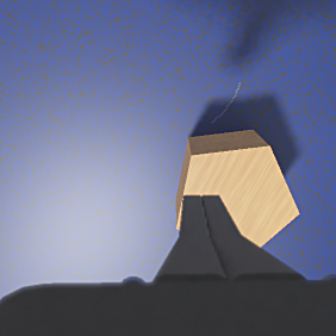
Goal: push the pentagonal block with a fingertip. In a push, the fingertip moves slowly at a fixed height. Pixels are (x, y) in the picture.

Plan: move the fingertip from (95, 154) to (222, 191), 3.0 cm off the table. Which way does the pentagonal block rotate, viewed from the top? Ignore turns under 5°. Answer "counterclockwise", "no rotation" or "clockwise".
no rotation
